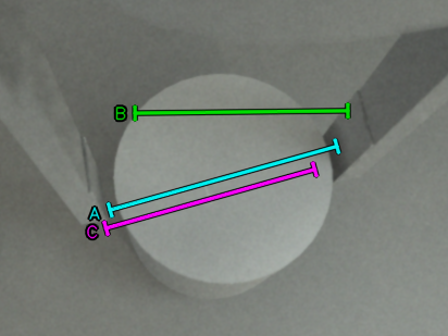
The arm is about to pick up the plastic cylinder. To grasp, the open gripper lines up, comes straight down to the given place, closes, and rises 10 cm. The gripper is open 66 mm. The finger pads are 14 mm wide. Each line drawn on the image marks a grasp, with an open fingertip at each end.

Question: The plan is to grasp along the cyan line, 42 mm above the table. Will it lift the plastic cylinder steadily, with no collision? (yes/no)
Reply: yes
